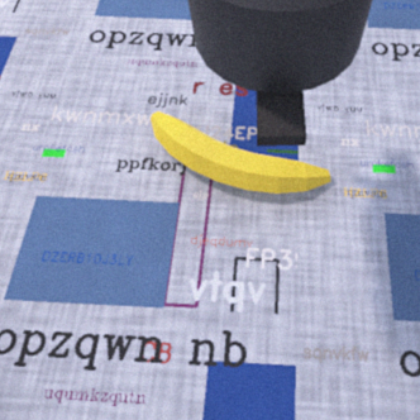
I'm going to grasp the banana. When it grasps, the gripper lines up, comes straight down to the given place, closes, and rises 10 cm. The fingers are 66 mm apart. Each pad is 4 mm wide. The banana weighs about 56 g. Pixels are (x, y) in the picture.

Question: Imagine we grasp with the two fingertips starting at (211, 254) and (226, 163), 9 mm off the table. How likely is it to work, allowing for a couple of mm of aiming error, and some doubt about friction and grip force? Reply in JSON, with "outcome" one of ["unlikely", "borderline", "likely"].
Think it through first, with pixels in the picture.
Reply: Way in: a finger hits the banana at (227, 152).
Answer: {"outcome": "unlikely"}
